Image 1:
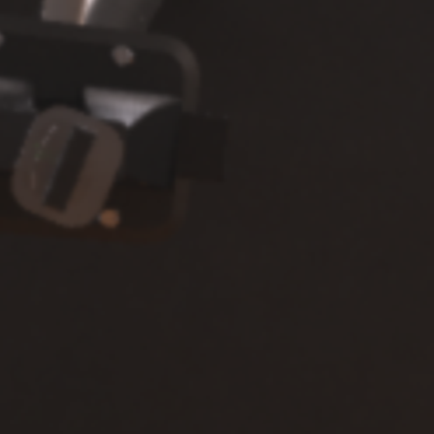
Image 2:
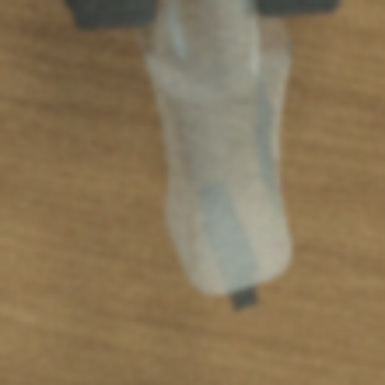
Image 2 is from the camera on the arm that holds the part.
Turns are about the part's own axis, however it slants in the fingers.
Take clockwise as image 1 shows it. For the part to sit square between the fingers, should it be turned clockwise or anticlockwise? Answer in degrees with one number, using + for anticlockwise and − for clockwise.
18.1
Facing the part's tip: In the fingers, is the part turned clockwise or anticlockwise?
clockwise
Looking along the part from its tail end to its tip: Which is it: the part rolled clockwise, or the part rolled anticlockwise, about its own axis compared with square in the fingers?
anticlockwise
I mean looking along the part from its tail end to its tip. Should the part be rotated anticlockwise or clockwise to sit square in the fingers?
clockwise
